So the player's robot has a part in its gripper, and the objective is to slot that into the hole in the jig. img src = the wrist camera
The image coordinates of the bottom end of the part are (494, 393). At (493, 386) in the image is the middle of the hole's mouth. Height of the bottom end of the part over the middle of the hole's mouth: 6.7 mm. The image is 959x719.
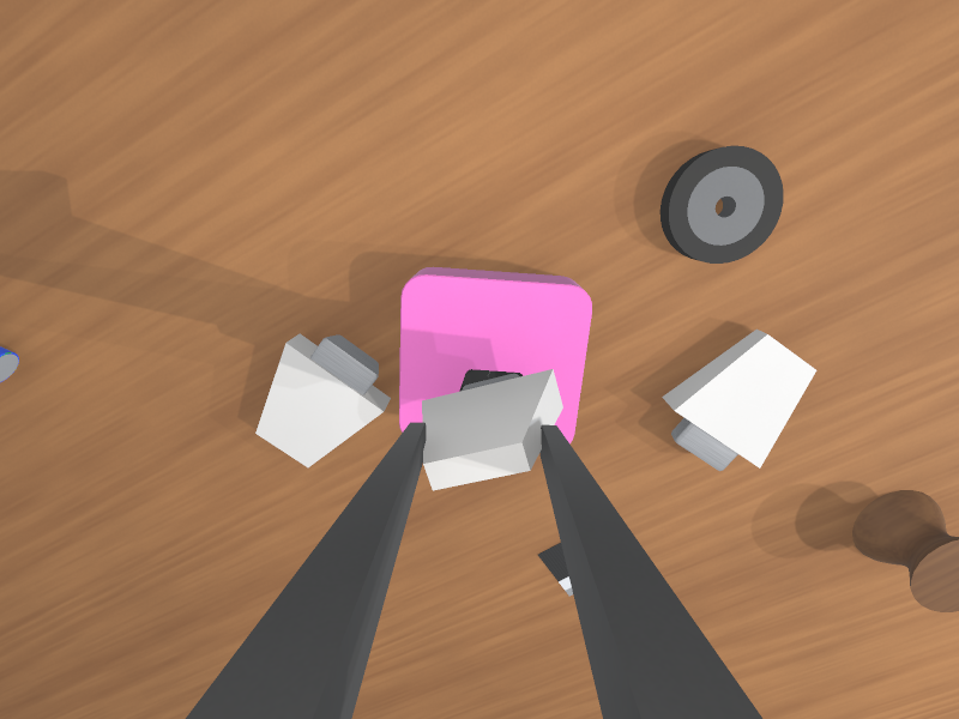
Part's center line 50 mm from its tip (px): (476, 464)
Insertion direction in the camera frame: [0.02, -0.31, 0.95]
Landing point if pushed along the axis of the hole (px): (494, 386)
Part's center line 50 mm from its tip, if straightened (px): (496, 471)

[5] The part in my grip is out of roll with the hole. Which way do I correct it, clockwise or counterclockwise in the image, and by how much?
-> Clockwise, by 20°.

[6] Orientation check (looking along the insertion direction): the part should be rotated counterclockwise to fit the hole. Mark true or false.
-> False

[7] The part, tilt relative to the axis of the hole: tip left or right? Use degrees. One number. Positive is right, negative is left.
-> 5

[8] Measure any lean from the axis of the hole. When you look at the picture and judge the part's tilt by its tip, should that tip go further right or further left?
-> The tip should go further left.

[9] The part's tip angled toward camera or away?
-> away

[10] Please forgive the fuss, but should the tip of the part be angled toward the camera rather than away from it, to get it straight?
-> Yes

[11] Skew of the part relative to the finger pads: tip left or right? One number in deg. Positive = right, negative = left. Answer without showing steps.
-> 6
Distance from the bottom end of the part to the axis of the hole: 0.1 mm
